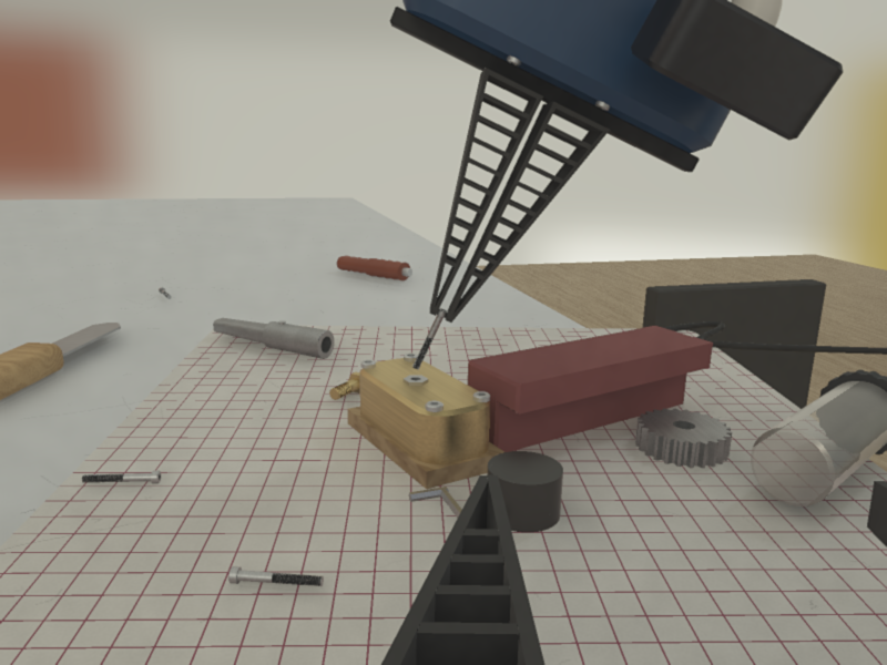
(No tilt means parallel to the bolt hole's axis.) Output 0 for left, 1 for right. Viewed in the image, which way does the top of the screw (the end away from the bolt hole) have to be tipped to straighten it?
0

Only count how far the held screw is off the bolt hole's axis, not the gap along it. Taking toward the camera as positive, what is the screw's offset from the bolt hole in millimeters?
-2.3 mm

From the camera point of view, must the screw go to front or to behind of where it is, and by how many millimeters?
To front, 2.3 mm

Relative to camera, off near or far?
Far
